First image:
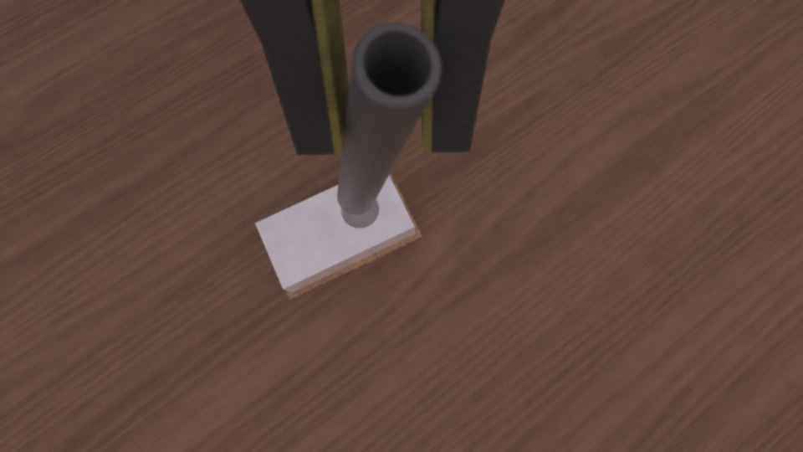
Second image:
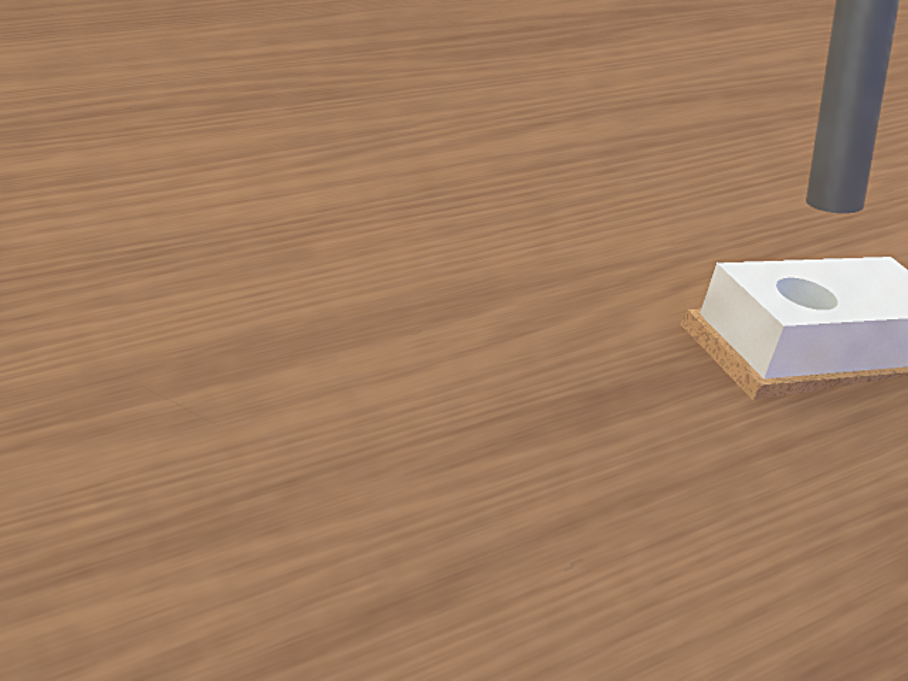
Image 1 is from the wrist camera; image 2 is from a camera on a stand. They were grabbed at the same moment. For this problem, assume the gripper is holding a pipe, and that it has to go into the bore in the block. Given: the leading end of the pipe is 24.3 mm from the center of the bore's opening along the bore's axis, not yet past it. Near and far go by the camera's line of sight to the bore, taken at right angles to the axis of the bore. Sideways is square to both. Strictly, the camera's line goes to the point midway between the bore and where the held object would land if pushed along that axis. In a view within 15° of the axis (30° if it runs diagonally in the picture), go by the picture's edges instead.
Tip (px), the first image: (356, 196)
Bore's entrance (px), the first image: (360, 209)
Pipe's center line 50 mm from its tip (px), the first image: (367, 161)
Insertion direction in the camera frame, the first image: [0.03, 0.21, 0.98]
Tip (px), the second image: (834, 203)
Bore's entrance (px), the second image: (806, 293)
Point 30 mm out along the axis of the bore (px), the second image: (848, 185)
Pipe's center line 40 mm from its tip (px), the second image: (861, 36)
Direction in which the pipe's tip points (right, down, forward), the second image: [-0.02, 0.89, 0.45]
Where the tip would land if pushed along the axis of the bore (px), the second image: (801, 290)
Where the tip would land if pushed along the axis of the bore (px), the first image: (362, 212)
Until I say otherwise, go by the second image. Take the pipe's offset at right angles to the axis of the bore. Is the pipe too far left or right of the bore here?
left
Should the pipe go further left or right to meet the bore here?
right
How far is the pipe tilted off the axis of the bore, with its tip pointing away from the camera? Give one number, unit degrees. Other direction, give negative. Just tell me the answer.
-1
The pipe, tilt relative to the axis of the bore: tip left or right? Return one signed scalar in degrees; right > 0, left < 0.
11
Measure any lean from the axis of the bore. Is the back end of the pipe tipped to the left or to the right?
left
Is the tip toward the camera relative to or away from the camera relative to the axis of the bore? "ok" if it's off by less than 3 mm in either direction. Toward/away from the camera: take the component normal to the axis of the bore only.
ok
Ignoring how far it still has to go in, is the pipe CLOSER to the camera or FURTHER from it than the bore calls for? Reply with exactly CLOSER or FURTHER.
FURTHER
